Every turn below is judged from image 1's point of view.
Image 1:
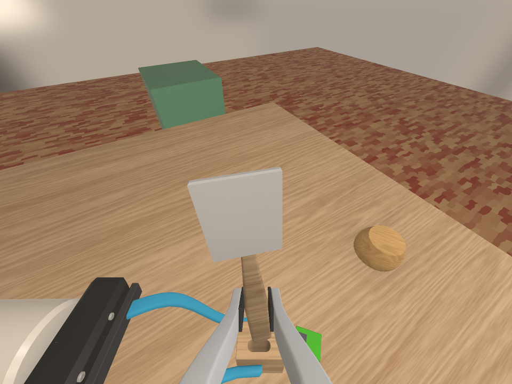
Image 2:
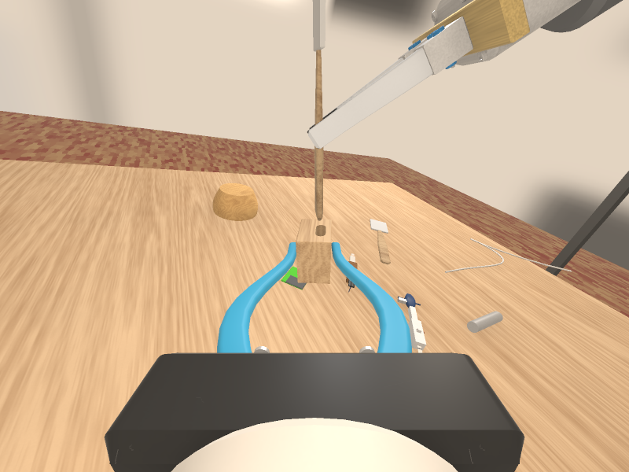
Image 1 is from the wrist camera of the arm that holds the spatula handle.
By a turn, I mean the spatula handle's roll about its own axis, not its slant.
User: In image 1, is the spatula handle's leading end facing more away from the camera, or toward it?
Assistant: away
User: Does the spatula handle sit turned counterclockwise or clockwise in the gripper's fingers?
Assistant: counterclockwise
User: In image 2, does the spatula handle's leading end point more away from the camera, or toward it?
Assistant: away
